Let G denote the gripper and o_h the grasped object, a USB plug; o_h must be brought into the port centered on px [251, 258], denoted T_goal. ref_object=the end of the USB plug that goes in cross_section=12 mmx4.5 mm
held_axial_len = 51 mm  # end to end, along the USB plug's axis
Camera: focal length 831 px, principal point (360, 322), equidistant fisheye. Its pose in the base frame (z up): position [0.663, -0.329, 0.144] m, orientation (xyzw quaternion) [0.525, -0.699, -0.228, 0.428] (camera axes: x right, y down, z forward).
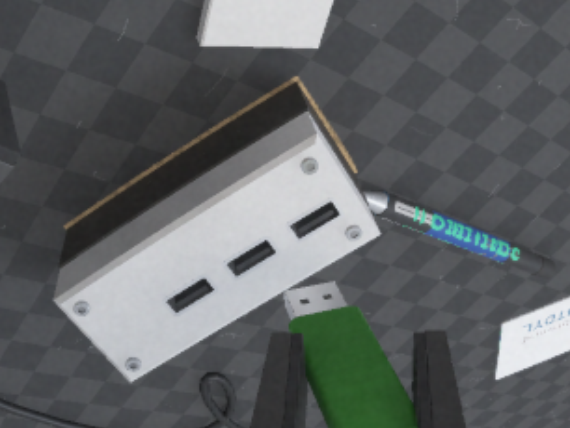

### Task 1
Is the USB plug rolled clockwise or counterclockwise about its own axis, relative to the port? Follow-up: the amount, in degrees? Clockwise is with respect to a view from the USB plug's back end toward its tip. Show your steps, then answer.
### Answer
Across its tip, its midline runs from (284, 298) to (335, 288)
Matched to the port, that would run from (287, 308) to (331, 279)
So it's rolled about 27° clockwise
Final answer: 27° clockwise
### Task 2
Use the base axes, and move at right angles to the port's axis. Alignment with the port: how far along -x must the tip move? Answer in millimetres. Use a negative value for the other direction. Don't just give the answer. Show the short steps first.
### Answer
Move right ≈ -11.8 mm, along [-0.03, -0.99, 0.14]
Move farther from the camera ≈ 0.7 mm, along [-0.93, 0.08, 0.36]
x: -11.8 × -0.03 + 0.7 × -0.93 = -0.3 mm
Final answer: 0.3
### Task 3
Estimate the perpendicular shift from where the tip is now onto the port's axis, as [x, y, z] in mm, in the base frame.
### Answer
[-0.3, 11.8, -1.4]
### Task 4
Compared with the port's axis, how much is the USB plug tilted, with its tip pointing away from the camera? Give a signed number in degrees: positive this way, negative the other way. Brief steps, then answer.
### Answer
If it were straight, the USB plug would be seen about 33° from end-on
It's seen about 37° from end-on
Its back end leans 37 - 33 = 4° farther from the camera, so its tip points closer to the camera
Final answer: -4
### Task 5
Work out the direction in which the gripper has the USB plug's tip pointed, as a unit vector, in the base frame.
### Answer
[-0.31, 0.00, -0.95]
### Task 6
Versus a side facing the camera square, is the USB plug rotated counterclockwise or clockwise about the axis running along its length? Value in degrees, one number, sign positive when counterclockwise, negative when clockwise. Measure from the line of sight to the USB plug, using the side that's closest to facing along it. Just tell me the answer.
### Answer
-18
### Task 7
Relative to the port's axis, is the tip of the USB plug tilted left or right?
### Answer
left
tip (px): (309, 293)
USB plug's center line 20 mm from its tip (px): (335, 345)
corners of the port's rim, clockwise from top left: (225, 263), (266, 239), (276, 252), (236, 277)
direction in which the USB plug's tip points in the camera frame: [-0.31, -0.57, 0.76]
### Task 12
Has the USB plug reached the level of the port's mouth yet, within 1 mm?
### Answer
no
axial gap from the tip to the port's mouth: 23.0 mm
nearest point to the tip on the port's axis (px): (259, 307)
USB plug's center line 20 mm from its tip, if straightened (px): (323, 344)
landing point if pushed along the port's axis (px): (296, 245)
